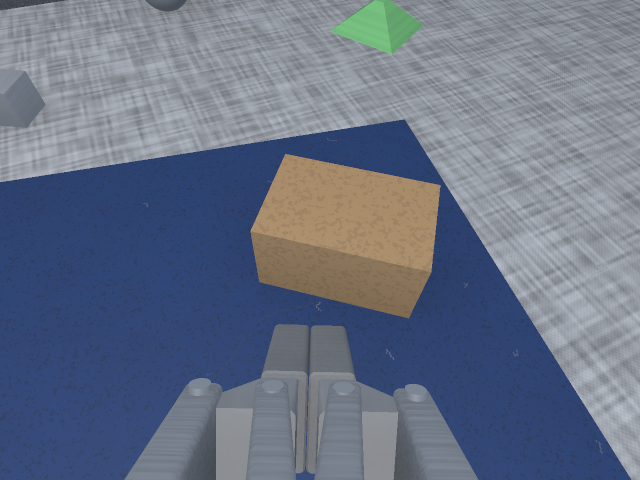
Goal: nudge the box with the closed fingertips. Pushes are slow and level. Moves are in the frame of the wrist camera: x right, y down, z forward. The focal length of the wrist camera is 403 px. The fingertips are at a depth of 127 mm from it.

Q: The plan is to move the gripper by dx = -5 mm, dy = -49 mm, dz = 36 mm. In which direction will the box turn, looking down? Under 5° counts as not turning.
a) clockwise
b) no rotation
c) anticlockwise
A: a

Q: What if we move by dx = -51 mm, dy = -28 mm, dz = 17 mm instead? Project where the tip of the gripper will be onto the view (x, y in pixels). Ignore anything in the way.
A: [167, 271]

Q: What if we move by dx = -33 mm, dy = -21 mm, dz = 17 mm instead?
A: [218, 291]

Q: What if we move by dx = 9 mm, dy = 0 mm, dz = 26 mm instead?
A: [335, 343]

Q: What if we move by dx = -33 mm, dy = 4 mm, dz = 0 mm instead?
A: [205, 378]
